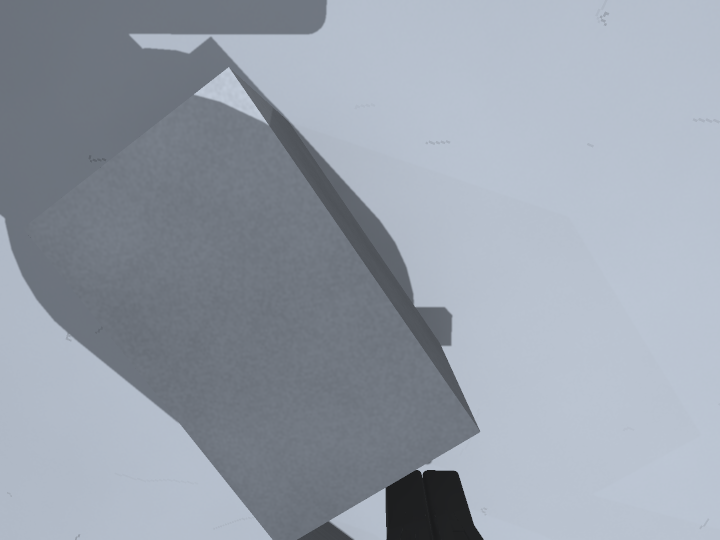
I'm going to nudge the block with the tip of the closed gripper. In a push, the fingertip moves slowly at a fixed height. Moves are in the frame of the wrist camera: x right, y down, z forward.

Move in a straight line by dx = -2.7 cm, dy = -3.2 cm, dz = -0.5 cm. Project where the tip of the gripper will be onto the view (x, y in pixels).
(315, 370)

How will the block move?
It slides, and turns clockwise by about 15° (seen from above).
